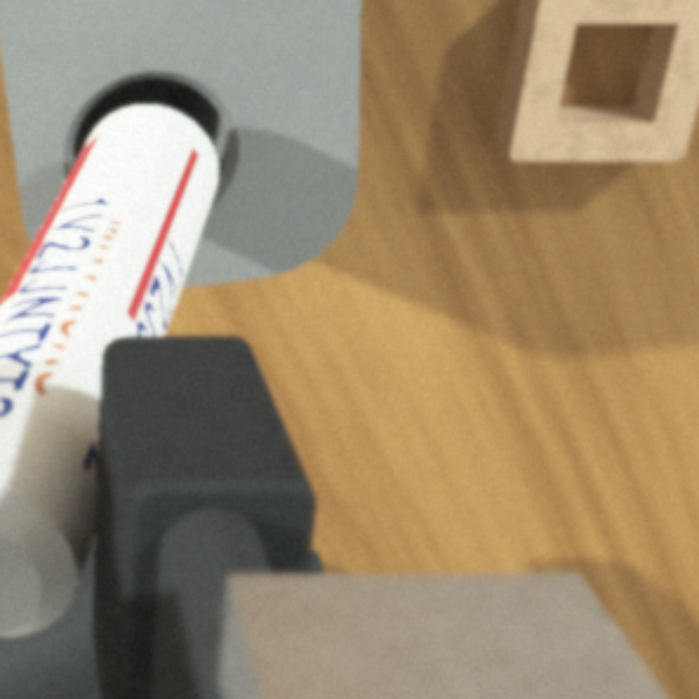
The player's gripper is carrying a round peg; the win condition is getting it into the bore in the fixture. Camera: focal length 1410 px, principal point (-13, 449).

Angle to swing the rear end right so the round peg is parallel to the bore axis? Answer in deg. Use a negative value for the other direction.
16
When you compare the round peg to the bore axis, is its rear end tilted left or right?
Left
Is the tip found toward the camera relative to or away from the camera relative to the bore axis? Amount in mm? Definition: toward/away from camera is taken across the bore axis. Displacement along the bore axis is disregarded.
Toward, 1.0 mm
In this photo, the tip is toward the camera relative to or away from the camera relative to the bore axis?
Toward
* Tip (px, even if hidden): (153, 162)
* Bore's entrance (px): (150, 156)
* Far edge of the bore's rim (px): (166, 224)
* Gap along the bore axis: 3.9 mm
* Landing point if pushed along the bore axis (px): (149, 147)
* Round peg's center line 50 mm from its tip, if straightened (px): (214, 425)
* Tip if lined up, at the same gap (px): (154, 171)
